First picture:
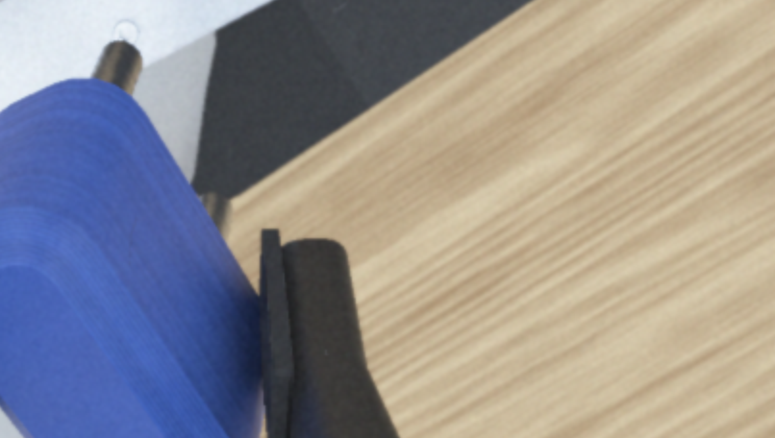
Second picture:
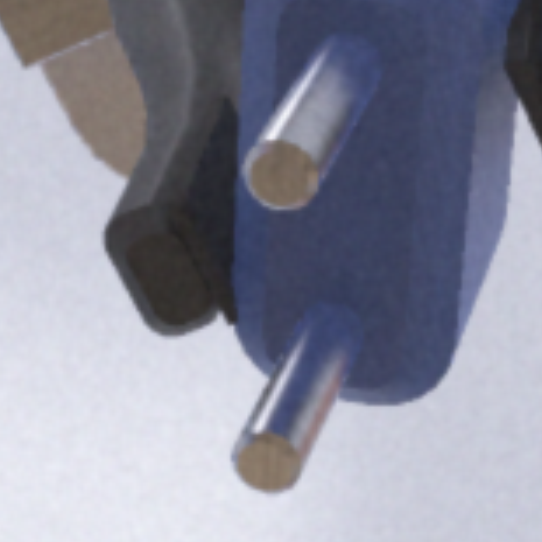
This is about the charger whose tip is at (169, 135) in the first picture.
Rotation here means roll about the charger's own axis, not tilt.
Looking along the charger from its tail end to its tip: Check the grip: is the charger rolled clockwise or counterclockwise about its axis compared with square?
Counterclockwise

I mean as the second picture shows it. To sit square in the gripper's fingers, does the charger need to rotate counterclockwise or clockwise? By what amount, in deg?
29° counterclockwise

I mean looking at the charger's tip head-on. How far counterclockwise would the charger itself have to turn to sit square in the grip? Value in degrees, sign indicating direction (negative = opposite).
29

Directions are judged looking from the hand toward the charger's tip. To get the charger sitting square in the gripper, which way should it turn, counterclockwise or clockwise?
Clockwise

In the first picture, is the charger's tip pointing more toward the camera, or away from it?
Away
